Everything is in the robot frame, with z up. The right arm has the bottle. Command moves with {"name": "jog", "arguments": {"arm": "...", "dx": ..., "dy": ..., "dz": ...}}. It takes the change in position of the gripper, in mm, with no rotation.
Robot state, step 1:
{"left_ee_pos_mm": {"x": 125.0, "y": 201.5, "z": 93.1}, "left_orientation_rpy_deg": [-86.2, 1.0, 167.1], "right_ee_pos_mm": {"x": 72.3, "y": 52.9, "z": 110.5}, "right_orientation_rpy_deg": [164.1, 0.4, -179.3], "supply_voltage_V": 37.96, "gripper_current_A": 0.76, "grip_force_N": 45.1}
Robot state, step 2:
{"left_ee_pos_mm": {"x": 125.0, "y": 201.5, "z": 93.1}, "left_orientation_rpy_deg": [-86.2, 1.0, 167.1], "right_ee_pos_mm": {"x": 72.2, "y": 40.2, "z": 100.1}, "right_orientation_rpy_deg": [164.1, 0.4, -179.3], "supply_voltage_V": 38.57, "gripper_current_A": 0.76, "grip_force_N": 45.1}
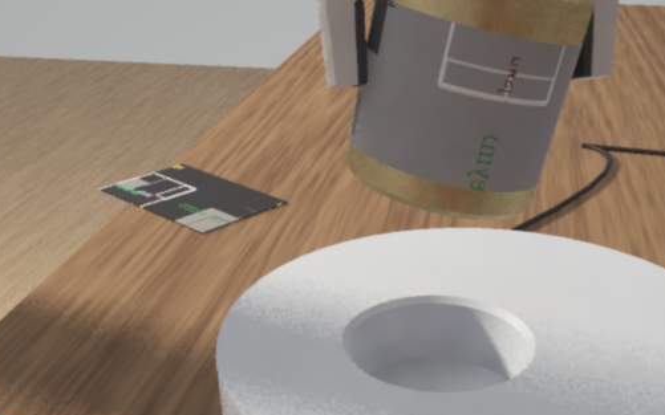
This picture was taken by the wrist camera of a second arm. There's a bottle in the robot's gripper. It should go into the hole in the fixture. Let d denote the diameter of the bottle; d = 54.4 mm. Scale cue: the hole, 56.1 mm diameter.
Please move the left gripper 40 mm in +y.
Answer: {"name": "jog", "arguments": {"arm": "left", "dx": 0.0, "dy": 40.0, "dz": 0.0}}
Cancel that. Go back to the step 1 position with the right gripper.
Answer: {"name": "jog", "arguments": {"arm": "right", "dx": 0.1, "dy": 12.7, "dz": 10.4}}
